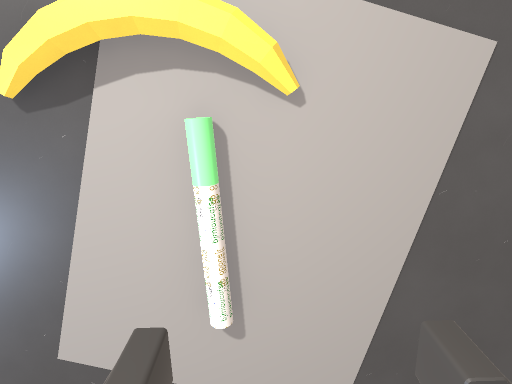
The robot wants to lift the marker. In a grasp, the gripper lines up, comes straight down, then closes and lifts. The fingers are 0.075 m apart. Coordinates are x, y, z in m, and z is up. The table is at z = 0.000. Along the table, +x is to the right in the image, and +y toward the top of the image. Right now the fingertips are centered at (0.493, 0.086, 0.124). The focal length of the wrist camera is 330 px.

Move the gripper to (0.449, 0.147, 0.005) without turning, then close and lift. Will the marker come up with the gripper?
Yes
